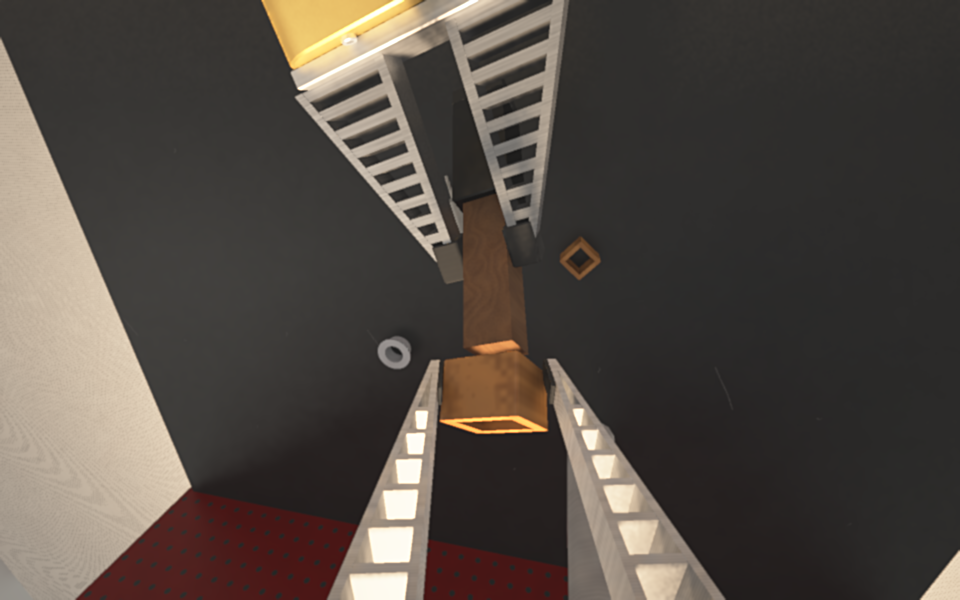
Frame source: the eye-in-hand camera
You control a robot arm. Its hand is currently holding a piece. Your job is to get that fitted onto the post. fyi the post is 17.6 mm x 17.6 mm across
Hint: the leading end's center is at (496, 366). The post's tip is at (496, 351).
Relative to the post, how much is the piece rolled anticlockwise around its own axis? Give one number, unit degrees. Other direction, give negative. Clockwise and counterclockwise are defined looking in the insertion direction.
3

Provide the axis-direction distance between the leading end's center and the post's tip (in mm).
6.2 mm

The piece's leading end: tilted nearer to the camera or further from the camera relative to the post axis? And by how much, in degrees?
Further, 2°

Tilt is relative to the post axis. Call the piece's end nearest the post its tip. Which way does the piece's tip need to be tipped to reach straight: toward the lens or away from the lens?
Toward the lens, by 2°.

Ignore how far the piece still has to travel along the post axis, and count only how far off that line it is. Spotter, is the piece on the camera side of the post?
Yes

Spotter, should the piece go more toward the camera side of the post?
No

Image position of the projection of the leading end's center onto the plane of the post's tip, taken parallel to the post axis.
(496, 349)

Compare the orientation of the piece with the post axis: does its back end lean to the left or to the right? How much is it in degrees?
Left, 3°

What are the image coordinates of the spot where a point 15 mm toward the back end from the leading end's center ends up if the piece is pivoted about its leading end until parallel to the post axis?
(498, 411)

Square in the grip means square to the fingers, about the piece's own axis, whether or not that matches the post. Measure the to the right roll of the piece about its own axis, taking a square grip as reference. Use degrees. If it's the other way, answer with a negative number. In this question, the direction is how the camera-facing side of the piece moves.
-29

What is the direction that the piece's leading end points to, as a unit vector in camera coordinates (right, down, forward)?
[0.04, -0.90, 0.44]

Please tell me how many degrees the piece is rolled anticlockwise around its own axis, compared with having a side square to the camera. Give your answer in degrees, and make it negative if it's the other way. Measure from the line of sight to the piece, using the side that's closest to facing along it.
25

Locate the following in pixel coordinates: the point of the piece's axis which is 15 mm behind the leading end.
(495, 411)
